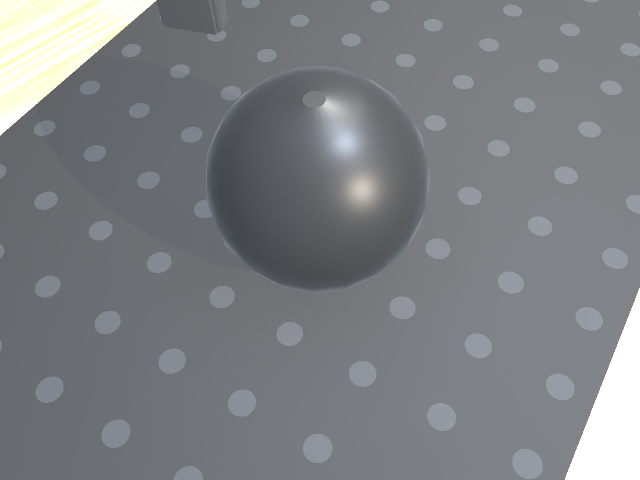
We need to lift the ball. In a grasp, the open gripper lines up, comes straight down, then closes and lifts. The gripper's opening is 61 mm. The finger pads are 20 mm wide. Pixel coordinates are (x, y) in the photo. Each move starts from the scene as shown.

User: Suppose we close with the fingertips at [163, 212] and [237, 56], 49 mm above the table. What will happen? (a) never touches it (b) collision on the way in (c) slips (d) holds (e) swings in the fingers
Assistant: c

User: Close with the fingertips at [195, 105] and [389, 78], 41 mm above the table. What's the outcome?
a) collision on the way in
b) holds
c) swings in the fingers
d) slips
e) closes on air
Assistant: d
